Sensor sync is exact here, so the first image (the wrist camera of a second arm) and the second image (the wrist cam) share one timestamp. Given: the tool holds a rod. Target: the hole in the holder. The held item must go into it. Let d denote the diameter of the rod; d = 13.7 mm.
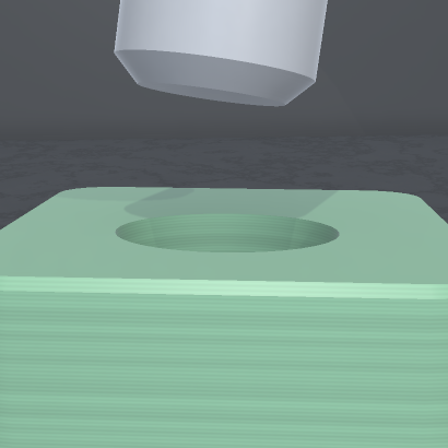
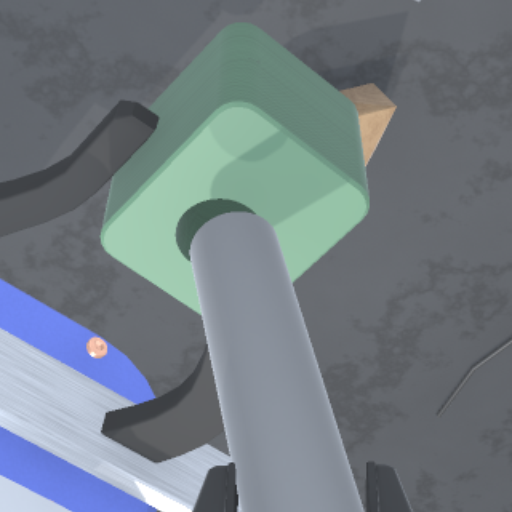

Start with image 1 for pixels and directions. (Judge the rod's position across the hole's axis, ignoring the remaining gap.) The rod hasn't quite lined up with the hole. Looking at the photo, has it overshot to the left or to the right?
It has overshot to the left.
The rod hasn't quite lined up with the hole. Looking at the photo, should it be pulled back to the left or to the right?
It should be pulled back to the right.
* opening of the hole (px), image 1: (227, 230)
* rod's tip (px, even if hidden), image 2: (232, 242)
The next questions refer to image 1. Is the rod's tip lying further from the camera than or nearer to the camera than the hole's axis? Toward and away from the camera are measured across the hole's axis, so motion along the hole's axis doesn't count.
further
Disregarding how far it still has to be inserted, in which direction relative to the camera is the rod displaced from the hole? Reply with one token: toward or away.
away
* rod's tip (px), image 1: (211, 94)
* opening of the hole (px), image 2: (220, 236)
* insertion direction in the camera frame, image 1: [-0.01, 0.97, 0.25]
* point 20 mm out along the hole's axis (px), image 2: (215, 313)
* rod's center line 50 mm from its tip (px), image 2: (294, 480)
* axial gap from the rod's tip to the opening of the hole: 8.5 mm
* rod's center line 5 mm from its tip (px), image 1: (221, 19)
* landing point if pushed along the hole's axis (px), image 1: (210, 218)
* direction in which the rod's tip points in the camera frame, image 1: [-0.14, 0.98, 0.14]
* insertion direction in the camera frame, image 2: [-0.02, -0.53, 0.85]
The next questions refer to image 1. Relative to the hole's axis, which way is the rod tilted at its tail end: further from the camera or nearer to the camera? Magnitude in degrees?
further, 6°
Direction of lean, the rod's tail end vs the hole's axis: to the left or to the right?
right
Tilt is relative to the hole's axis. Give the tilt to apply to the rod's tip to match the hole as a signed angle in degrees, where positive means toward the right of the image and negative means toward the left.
+7°
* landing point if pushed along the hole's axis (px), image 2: (234, 211)
